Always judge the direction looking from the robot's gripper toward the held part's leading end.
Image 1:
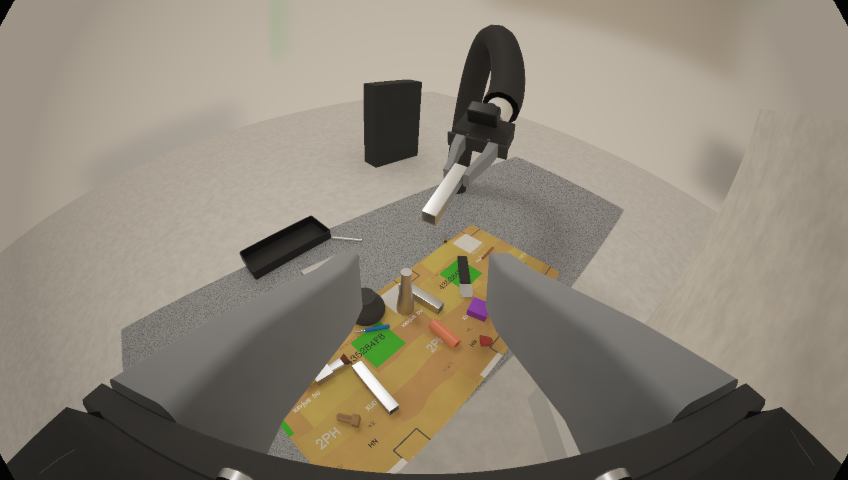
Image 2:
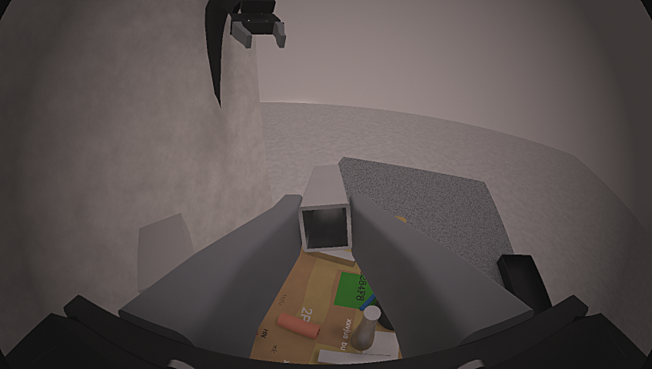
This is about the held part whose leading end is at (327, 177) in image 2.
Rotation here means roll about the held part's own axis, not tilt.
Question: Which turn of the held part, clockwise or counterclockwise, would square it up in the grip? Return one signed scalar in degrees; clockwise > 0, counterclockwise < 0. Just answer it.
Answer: 4.8
